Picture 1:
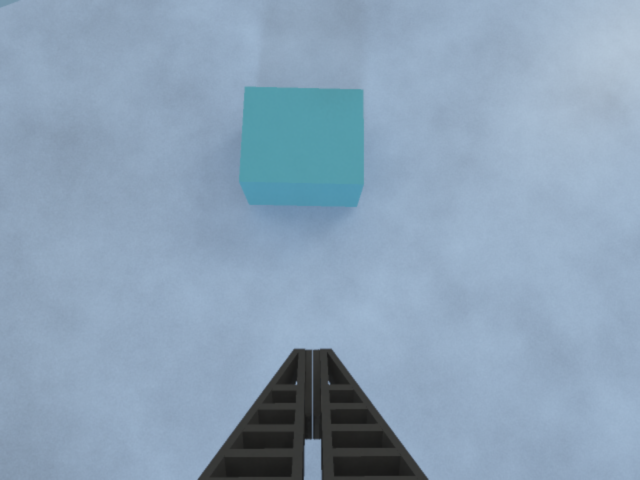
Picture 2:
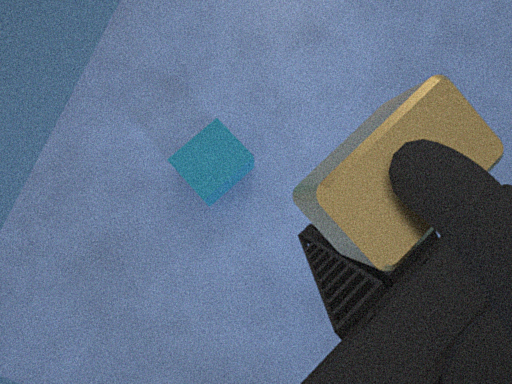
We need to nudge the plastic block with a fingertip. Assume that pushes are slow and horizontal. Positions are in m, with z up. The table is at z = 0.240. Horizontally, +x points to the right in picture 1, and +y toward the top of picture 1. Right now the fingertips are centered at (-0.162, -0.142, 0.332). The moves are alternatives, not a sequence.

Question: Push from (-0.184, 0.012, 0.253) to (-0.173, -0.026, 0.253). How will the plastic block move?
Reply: It slides along with almost no turn.

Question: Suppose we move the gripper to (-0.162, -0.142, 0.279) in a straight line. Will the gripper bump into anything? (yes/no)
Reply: no

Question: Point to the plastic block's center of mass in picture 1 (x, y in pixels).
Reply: (303, 149)
